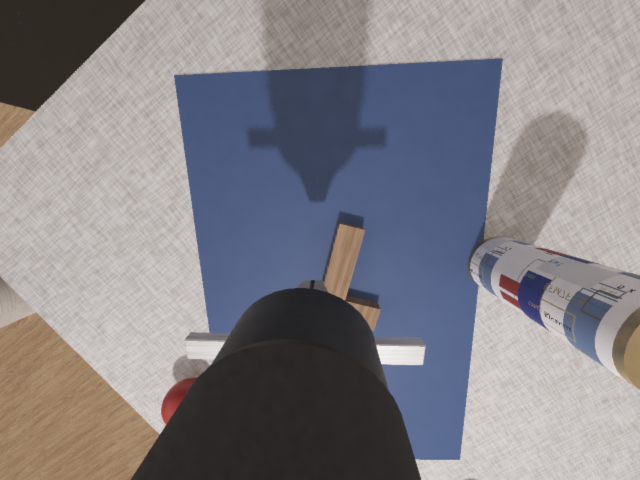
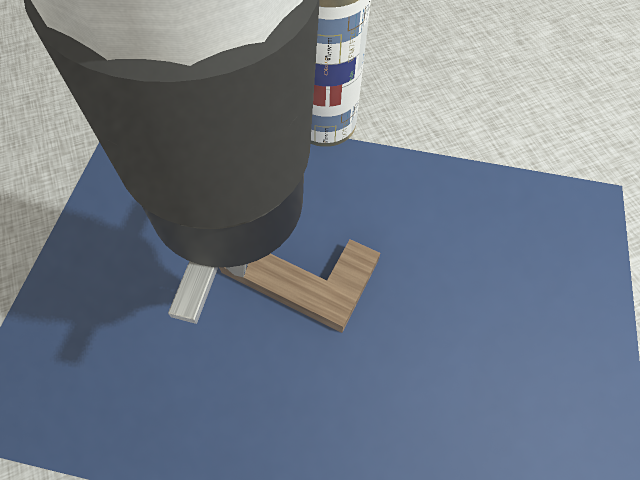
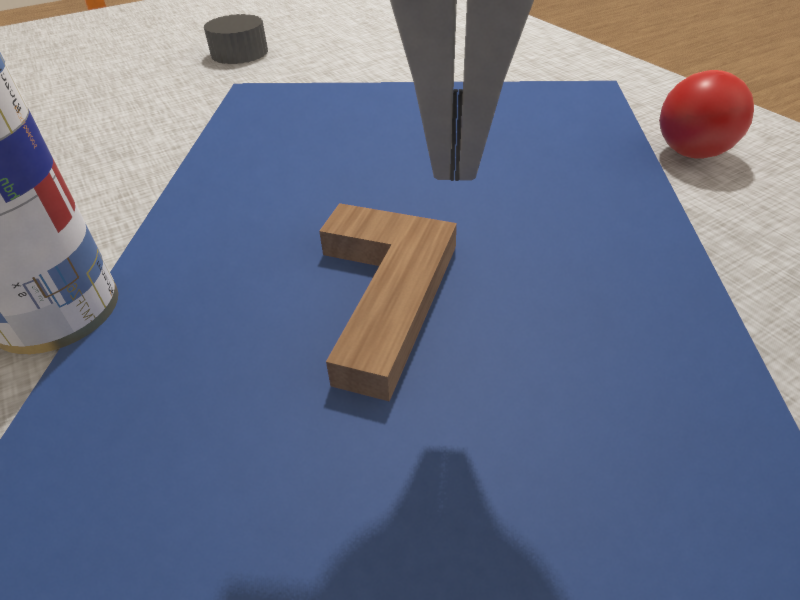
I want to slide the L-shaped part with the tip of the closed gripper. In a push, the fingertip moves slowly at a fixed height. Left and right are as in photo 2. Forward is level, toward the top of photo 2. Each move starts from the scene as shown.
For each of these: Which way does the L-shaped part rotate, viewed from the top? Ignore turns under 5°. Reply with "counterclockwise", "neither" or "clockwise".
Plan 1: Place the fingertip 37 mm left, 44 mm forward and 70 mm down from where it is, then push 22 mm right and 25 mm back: counterclockwise
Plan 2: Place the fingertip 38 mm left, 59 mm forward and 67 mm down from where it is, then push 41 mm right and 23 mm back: neither
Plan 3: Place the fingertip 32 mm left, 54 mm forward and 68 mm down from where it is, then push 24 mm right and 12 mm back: neither
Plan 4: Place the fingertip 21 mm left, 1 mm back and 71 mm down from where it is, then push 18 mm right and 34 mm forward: clockwise
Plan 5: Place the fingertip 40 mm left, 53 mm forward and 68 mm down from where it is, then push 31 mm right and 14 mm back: neither
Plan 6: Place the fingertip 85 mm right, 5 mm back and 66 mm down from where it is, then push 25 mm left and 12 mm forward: neither
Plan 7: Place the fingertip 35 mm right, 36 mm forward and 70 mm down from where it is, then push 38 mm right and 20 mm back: clockwise
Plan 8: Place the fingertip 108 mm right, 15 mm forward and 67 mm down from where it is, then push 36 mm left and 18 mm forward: counterclockwise
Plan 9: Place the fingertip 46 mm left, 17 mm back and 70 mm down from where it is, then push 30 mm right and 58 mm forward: clockwise
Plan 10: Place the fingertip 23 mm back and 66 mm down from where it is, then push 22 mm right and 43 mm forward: clockwise
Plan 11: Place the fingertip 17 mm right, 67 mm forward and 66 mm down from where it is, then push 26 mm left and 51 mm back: counterclockwise
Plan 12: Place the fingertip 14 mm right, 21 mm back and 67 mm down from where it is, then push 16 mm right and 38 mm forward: neither
